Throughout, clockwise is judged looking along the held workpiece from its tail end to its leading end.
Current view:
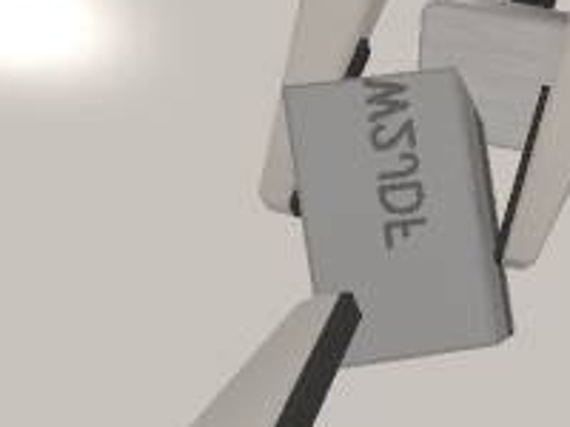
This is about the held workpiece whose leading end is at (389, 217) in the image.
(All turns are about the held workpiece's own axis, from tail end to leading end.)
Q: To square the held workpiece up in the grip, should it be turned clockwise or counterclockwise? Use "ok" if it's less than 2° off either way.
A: counterclockwise

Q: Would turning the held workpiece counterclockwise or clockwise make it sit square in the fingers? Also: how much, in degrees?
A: counterclockwise, 22°
